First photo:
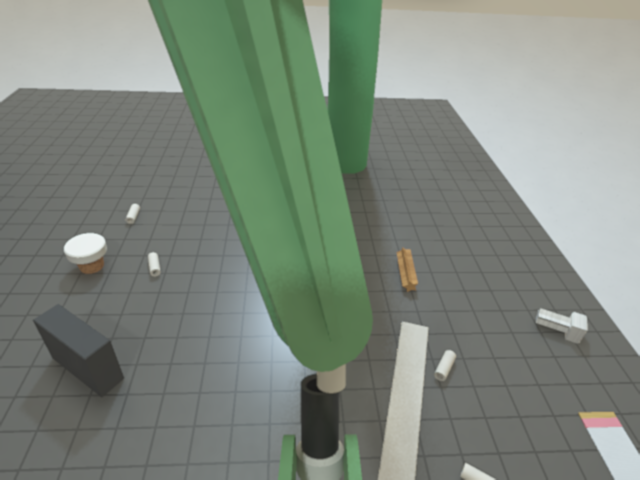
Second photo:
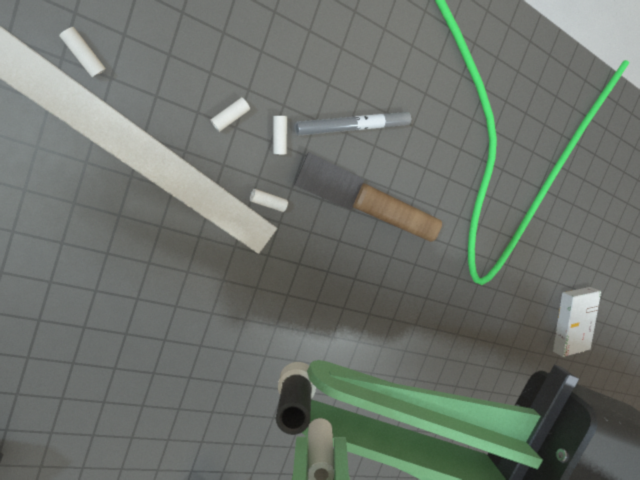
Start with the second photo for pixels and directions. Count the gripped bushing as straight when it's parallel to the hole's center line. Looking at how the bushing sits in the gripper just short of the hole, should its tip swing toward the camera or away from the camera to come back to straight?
Its tip should swing 2.2° away from the camera.
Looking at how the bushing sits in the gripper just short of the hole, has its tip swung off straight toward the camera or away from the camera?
Its tip has swung 2.2° toward the camera.
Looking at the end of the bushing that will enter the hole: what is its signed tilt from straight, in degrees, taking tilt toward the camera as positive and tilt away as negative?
2.2°
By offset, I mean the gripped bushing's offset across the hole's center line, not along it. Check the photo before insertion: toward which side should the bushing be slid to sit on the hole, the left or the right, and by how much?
The left, 9.3 mm
